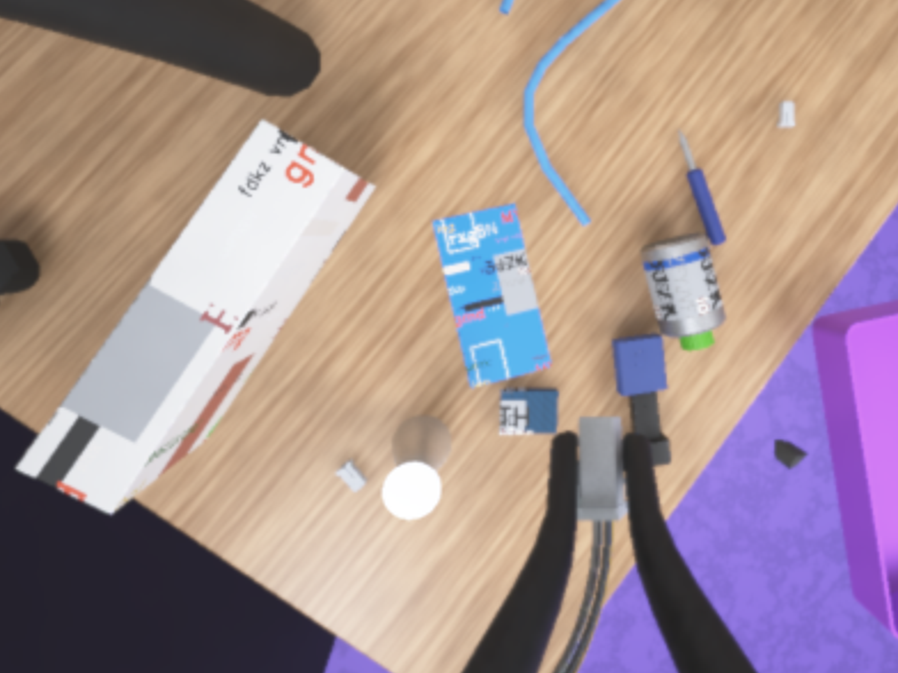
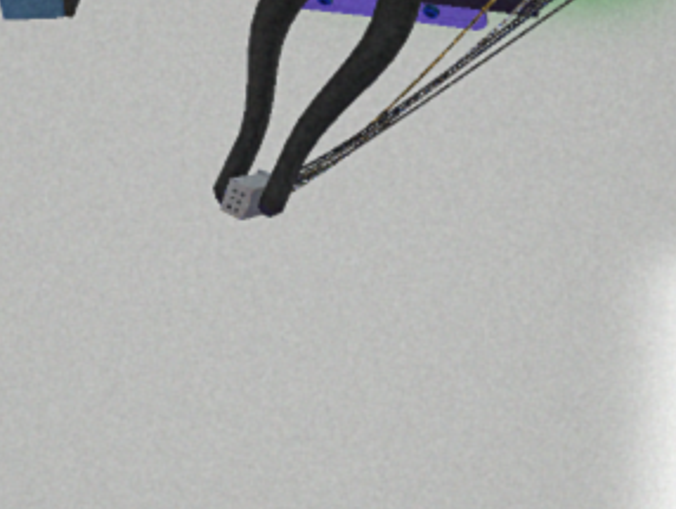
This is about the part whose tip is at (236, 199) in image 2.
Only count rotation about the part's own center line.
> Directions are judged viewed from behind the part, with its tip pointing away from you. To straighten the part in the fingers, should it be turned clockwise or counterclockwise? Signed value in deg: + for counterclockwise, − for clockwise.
-14
